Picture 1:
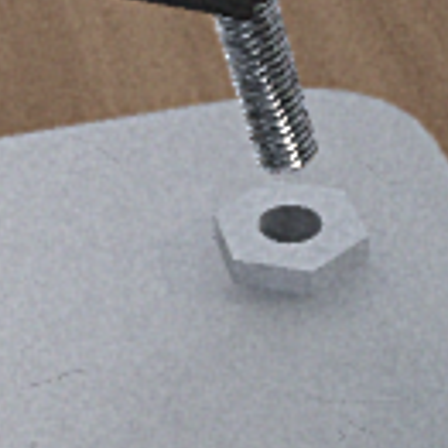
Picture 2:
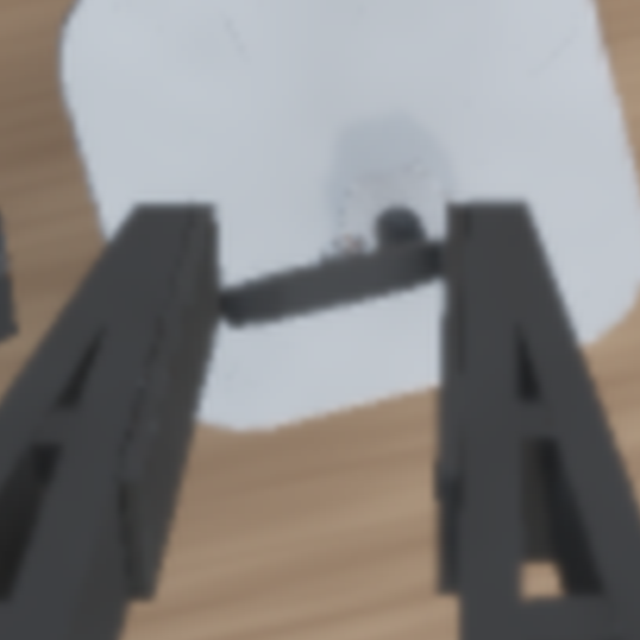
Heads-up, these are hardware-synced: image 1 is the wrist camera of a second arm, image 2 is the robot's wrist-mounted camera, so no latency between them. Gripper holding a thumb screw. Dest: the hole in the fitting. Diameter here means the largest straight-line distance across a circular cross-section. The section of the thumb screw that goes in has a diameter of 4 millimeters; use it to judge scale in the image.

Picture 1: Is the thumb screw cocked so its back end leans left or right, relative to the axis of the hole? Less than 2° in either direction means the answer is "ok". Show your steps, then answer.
Tip at (287, 156)
10 mm back along its center line: (248, 19)
If it were straight, that would be at (284, 16)
The difference has a component of 35.6 px left
At about 16.95 px/mm, that's 35.6 / 16.95 = 2.1 mm
Its back end leans asin(2.1 / 10) = 12° that way, so its tip points right
=> Left
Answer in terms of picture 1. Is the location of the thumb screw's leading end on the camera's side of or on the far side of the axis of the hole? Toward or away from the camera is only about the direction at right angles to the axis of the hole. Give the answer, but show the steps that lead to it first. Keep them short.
Picture 1: tip at (287, 156), hole at (289, 223)
Picture 2: tip at (349, 260), hole at (398, 232)
Let g be the gap along the axis, d the offset away from picture 1's camera, and s the offset to the right in picture 1
s ≈ 0.0 mm
In picture 1 it looks 4.1 mm out along the axis: 0.8 g + 0.6 d = 4.1
In picture 2 it looks -3.2 mm across the axis (right is positive): 0.99 d + 0.17 s = -3.2
Solving: g = 7.5 mm, d = -3.2 mm
=> Camera's side
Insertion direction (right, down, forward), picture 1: [0.08, 0.88, 0.48]
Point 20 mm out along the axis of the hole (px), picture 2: (383, 315)
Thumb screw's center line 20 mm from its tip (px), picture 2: (333, 285)
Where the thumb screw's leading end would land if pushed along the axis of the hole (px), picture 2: (356, 232)
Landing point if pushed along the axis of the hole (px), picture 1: (290, 254)
